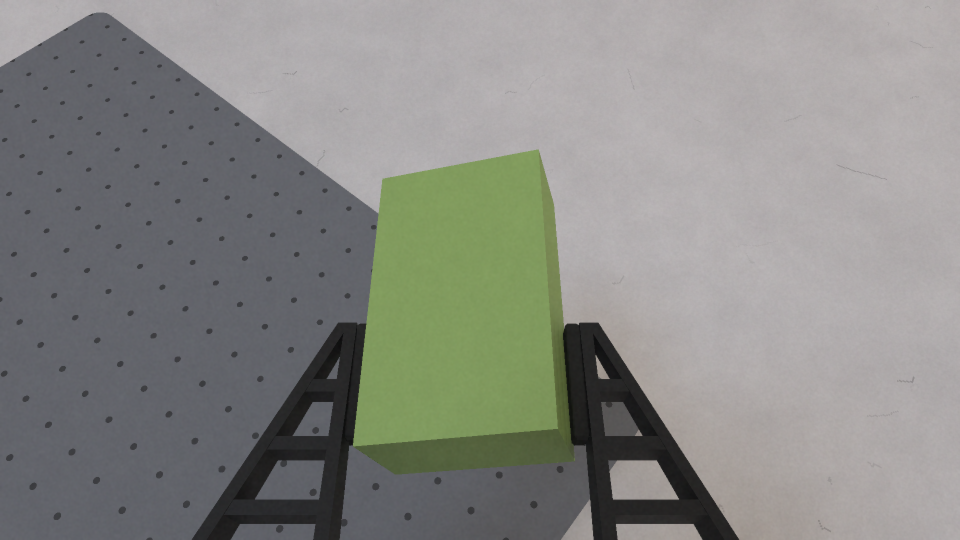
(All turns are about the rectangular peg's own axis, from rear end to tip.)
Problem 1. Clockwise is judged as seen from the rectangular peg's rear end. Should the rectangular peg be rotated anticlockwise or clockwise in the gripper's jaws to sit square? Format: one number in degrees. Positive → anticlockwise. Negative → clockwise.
-15.4
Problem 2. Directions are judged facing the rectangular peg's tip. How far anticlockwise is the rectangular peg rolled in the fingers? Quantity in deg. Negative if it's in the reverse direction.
-15.4
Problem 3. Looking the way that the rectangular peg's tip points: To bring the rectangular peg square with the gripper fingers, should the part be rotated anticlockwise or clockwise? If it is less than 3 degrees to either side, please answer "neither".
Clockwise
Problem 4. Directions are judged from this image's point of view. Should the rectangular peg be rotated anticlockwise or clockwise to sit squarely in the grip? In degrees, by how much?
15.4 degrees clockwise
